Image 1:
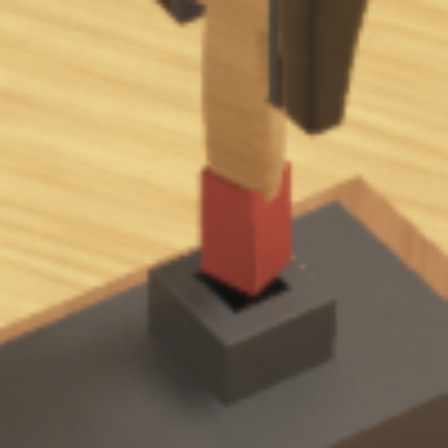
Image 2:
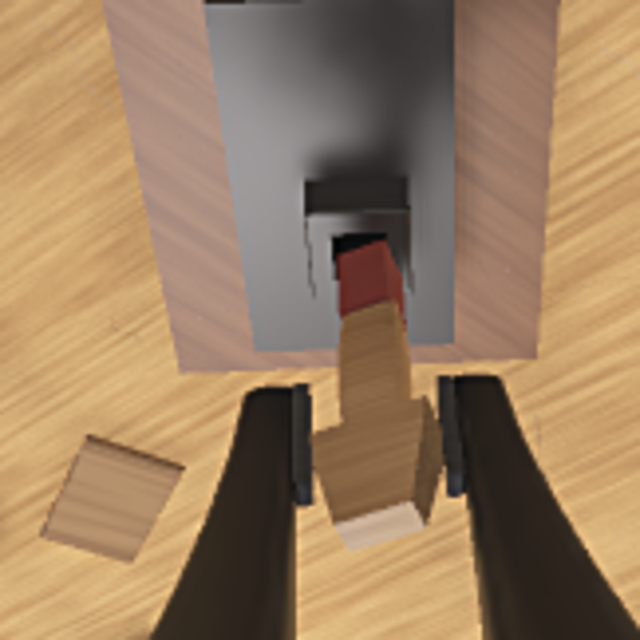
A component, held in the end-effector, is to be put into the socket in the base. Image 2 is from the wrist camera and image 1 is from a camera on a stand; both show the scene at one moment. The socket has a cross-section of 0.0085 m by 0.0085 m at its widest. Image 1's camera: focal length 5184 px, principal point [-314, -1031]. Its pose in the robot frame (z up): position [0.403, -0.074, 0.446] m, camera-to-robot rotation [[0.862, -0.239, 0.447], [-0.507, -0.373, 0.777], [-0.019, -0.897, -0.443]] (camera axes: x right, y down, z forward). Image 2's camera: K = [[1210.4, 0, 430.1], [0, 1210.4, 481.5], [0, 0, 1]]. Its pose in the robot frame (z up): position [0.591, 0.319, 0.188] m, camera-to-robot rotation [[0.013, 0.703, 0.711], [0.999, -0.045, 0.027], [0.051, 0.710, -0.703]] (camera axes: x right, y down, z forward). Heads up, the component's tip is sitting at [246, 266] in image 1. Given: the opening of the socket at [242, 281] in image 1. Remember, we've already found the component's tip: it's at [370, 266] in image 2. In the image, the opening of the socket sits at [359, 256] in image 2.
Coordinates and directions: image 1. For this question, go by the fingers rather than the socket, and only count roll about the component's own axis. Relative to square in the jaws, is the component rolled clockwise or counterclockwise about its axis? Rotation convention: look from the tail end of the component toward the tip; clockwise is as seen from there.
counterclockwise
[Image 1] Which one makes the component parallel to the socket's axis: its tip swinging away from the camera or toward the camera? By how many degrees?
toward, 1°
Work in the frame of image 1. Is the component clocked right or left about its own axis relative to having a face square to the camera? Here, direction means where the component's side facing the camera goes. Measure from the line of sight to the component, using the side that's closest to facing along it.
left
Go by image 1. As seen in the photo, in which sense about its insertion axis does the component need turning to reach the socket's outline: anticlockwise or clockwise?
clockwise
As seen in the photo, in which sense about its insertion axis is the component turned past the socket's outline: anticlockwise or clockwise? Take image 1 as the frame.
anticlockwise
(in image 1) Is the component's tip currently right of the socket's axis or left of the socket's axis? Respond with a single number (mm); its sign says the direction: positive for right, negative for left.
0
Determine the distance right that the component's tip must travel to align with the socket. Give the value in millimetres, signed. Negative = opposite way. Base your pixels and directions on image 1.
0
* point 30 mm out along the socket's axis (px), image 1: [249, 79]
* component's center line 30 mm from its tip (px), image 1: [244, 68]
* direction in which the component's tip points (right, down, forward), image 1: [0.06, 0.89, 0.45]
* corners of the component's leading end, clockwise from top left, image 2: [337, 255], [384, 238], [402, 277], [357, 294]
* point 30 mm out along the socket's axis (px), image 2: [361, 383]
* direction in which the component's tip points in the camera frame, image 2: [-0.06, -0.68, 0.73]
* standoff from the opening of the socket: 0 mm
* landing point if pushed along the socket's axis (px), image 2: [370, 265]
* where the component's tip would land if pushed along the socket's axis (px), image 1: [246, 268]
